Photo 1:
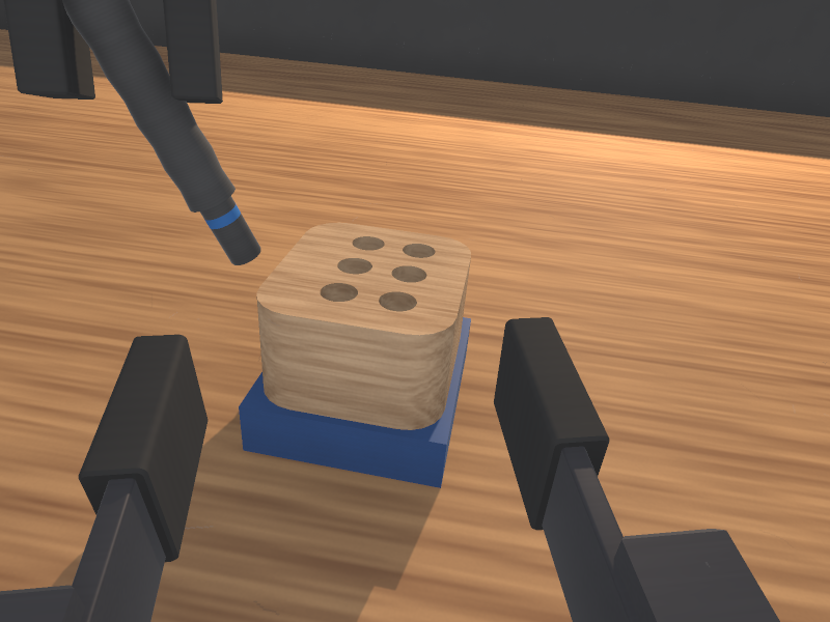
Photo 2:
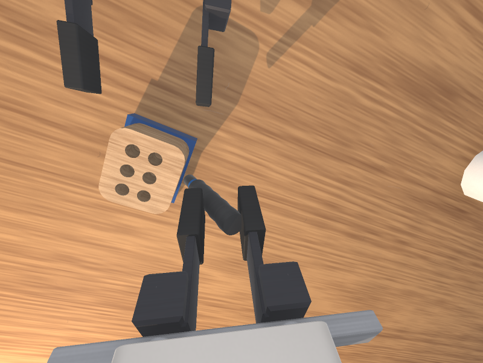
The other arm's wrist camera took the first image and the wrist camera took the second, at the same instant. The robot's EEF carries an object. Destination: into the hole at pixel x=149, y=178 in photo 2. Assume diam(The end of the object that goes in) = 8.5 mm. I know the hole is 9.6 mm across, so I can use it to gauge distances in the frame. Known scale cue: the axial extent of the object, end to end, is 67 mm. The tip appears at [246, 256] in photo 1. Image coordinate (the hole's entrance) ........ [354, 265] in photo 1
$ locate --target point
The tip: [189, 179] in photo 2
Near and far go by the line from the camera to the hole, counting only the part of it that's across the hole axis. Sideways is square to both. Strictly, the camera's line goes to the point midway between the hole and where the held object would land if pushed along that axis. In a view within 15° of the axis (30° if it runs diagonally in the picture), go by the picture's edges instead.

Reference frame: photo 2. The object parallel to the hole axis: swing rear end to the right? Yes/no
No

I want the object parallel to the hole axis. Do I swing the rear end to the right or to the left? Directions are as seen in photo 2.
Left

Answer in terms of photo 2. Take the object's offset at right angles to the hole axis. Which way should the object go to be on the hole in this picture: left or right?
left

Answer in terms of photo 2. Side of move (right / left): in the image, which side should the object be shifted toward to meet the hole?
Left

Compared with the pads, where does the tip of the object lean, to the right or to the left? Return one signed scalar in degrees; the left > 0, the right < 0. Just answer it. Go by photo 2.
+24
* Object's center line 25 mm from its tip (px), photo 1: [196, 171]
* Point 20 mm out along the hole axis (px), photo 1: [356, 196]
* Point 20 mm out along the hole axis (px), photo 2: [140, 189]
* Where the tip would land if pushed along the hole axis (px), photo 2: [189, 178]
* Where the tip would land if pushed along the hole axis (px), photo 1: [247, 268]

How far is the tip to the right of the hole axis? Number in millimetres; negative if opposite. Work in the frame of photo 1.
-28

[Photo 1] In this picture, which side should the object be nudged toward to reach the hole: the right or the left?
It should be nudged toward the right.
